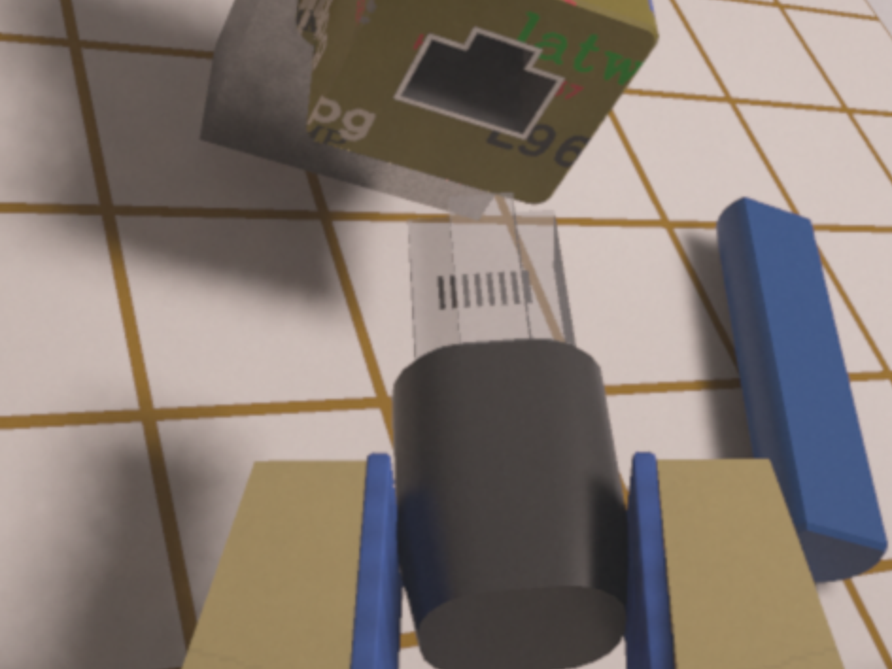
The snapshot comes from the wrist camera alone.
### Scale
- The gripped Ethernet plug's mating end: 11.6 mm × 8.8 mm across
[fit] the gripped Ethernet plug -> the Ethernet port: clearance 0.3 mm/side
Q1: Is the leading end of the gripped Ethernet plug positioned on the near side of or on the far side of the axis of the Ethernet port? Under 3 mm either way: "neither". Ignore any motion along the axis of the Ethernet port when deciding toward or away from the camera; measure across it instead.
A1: neither
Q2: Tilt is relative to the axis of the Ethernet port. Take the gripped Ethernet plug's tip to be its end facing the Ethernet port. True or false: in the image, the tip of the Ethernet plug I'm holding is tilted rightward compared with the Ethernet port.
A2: False
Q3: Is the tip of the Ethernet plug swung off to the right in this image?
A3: No.
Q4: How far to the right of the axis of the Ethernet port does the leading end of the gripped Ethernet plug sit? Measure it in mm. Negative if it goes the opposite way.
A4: -0.3
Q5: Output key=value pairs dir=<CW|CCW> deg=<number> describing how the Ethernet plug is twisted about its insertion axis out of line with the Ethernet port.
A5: dir=CCW deg=26
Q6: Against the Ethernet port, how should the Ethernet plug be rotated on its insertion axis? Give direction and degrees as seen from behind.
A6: Clockwise 26°
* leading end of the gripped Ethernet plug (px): (481, 241)
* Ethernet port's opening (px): (478, 88)
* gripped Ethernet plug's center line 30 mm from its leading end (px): (516, 579)
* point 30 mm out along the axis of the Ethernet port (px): (490, 357)
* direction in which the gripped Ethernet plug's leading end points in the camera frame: [-0.08, -0.66, 0.75]
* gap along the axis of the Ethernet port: 17.7 mm
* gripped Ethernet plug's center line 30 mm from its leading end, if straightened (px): (495, 585)
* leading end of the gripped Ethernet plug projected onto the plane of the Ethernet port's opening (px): (475, 94)
